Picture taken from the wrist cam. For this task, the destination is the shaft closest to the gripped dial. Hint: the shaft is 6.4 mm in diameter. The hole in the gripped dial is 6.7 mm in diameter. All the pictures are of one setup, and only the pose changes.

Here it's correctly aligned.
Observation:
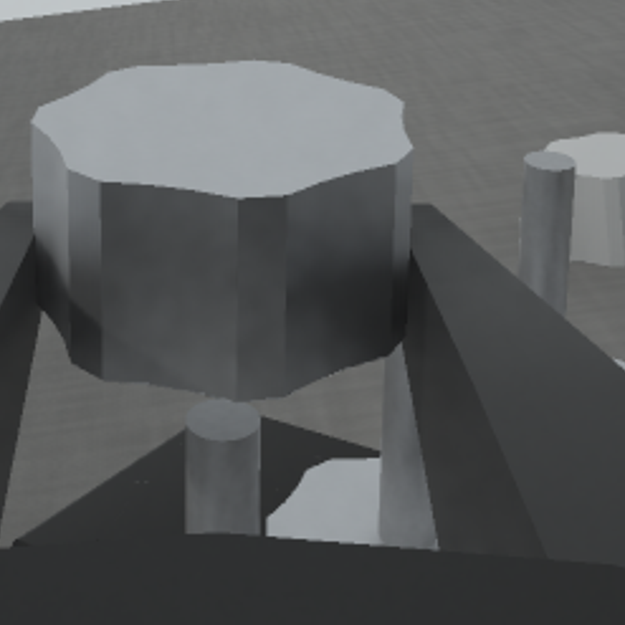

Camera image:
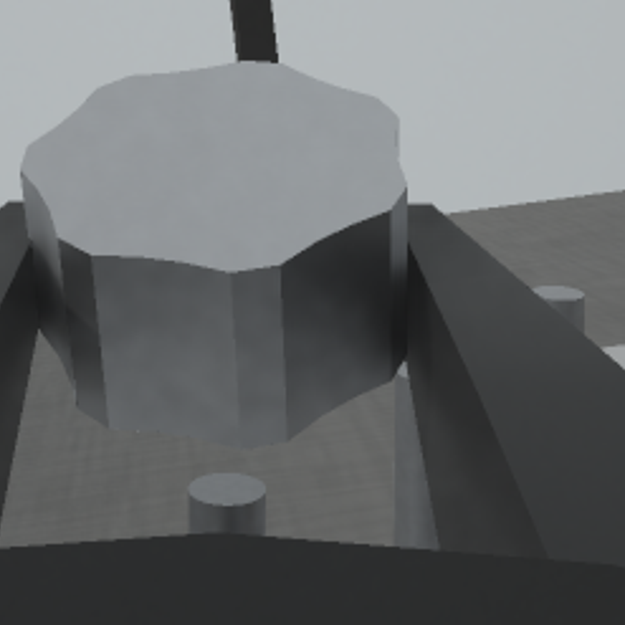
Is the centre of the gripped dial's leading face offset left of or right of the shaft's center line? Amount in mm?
0.1 mm left
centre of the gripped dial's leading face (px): (226,318)

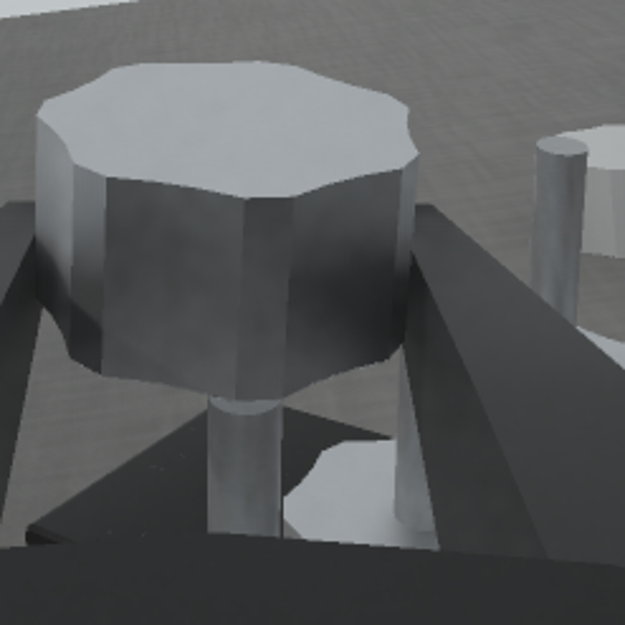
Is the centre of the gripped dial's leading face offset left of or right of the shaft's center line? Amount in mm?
2.0 mm left
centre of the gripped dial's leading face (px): (222,301)

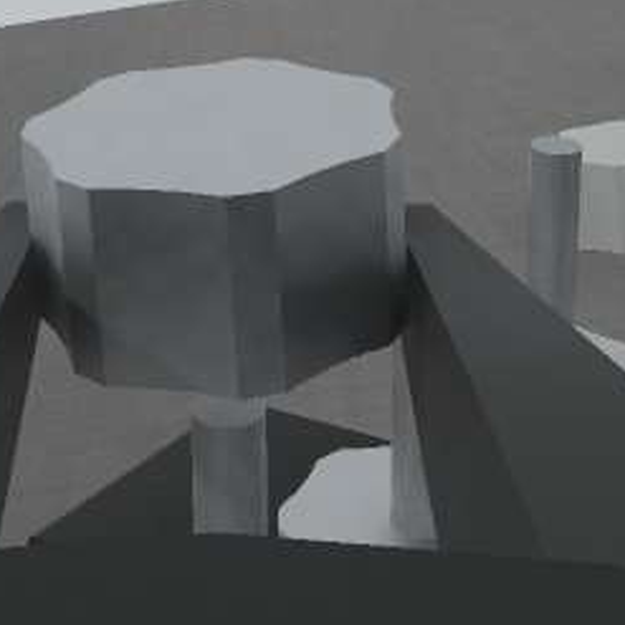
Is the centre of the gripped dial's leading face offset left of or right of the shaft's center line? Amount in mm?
0.0 mm
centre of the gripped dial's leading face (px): (226,301)

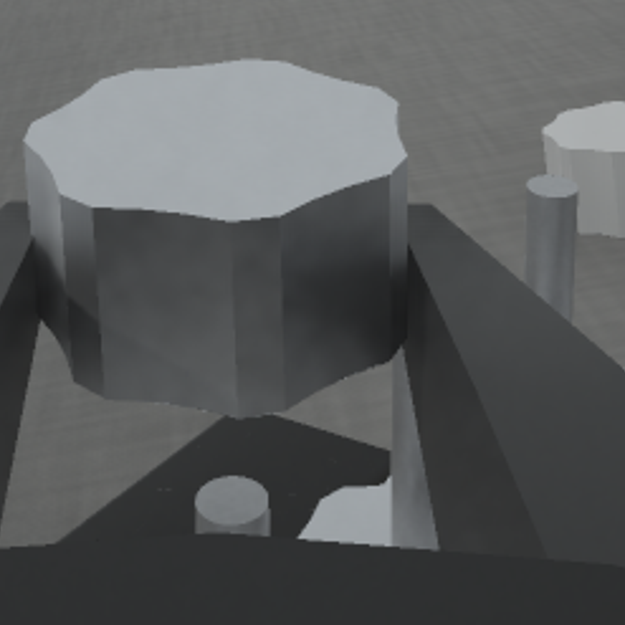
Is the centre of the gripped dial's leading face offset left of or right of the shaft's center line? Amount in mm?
0.0 mm
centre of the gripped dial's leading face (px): (225,307)

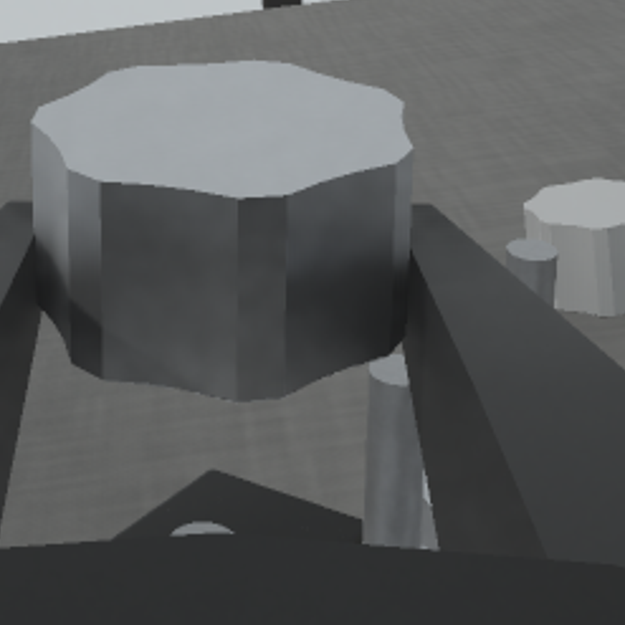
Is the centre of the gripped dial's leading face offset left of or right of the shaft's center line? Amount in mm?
1.7 mm right
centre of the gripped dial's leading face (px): (223,301)

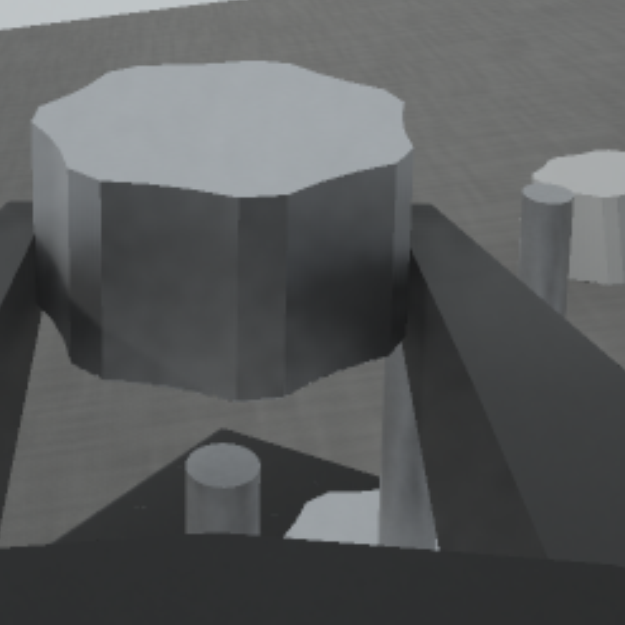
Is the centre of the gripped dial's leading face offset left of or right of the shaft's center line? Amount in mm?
0.0 mm
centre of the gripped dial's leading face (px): (223,301)

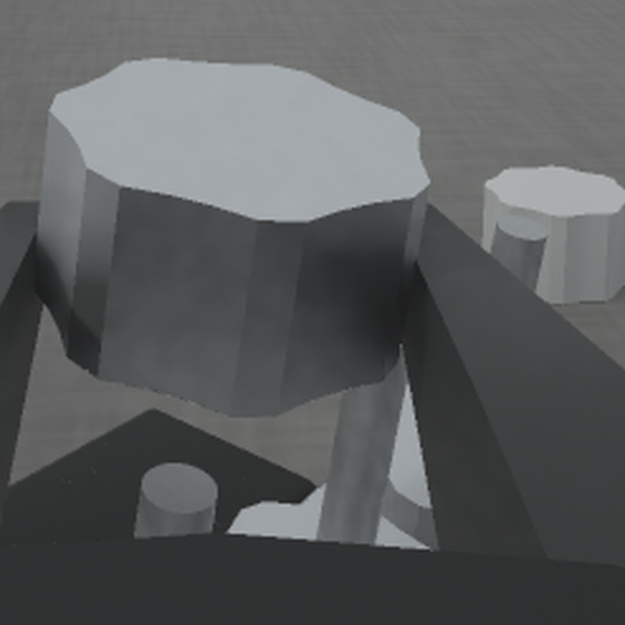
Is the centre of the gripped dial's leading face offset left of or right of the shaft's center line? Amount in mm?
0.9 mm right
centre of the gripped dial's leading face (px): (218,306)
